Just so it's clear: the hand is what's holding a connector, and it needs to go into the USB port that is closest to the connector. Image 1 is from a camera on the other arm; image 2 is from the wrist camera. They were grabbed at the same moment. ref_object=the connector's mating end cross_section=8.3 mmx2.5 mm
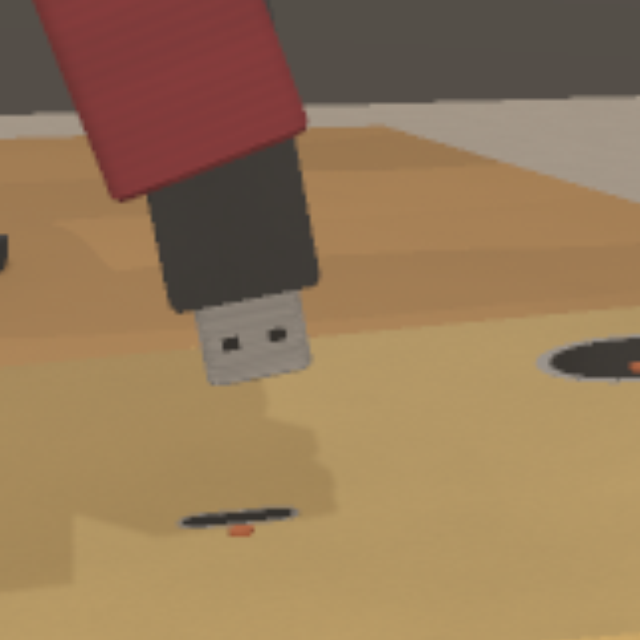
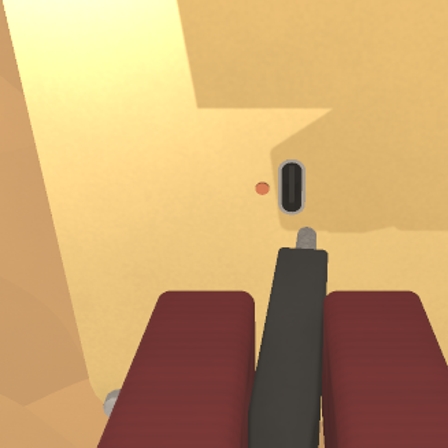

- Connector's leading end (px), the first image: (260, 374)
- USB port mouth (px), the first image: (238, 517)
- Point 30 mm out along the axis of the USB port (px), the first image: (204, 136)
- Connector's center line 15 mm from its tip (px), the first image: (224, 190)
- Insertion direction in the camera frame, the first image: [0.08, 0.95, 0.31]
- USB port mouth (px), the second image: (291, 187)
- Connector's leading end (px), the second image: (306, 252)
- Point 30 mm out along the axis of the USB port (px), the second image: (292, 357)
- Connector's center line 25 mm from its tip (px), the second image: (288, 407)
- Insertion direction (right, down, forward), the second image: [0.00, -0.48, 0.88]
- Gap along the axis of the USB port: 10.9 mm
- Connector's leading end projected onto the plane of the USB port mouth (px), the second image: (304, 203)
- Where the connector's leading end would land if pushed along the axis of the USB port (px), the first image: (271, 507)

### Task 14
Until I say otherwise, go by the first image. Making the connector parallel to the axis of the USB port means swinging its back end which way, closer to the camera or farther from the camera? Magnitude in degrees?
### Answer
Farther, 6°

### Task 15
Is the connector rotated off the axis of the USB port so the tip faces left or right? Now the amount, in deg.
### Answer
Right, 6°

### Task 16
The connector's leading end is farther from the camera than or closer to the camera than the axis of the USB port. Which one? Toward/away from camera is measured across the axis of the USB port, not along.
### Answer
Farther

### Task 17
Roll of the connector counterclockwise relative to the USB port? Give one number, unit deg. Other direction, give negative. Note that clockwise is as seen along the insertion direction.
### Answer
0
